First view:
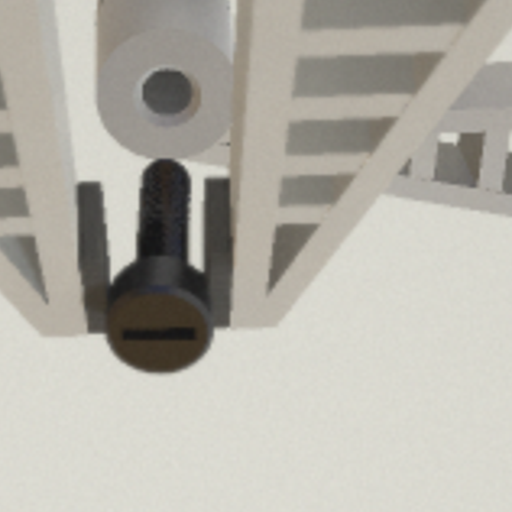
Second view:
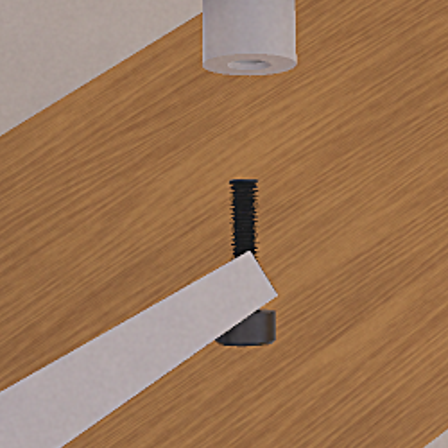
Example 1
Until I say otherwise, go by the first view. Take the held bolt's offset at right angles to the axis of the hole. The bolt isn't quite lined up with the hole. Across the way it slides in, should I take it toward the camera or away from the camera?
away
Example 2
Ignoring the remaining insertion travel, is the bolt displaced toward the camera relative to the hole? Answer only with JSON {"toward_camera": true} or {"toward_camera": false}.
{"toward_camera": true}
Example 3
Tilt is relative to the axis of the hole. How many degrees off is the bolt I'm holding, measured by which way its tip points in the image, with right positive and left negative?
3°
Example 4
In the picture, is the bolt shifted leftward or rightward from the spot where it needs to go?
It's shifted leftward.
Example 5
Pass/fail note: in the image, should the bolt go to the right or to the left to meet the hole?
To the right
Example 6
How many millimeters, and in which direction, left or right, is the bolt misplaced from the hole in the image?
0.6 mm, left
